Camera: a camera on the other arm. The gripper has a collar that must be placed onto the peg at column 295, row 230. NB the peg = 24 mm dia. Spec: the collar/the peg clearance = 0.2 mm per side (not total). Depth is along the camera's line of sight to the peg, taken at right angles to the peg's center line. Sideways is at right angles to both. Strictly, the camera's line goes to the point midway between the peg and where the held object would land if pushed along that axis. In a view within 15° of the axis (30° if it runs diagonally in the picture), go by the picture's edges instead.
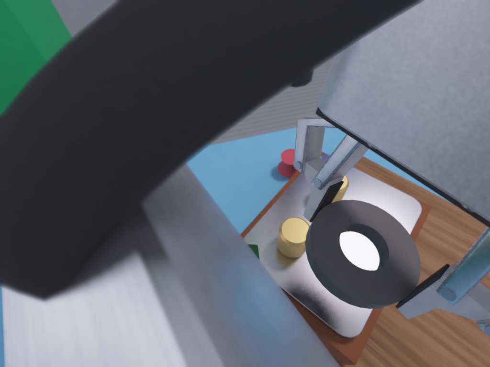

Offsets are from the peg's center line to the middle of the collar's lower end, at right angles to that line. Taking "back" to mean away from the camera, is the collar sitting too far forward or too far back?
too far forward
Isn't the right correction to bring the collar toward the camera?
No
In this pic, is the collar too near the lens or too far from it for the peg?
Too near
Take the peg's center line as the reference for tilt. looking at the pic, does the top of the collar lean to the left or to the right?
right
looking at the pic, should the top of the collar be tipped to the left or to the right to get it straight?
left
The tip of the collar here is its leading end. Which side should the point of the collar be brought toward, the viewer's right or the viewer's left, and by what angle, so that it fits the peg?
The viewer's right, 5°
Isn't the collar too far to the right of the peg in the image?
Yes
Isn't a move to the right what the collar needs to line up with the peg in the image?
No
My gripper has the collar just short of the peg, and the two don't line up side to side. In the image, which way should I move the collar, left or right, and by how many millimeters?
Left, 37.0 mm
